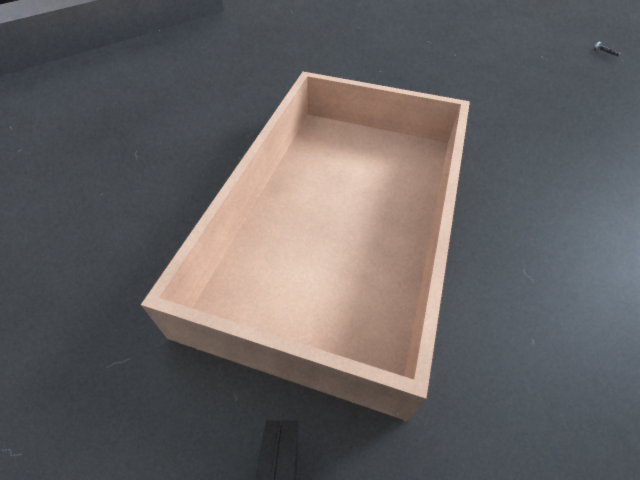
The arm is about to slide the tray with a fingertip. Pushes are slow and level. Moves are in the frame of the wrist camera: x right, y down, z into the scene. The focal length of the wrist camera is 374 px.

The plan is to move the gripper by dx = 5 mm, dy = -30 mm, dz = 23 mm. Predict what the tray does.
It slides along with almost no turn.

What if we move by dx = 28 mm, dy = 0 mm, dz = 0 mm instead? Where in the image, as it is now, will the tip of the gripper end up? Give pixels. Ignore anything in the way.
(378, 435)
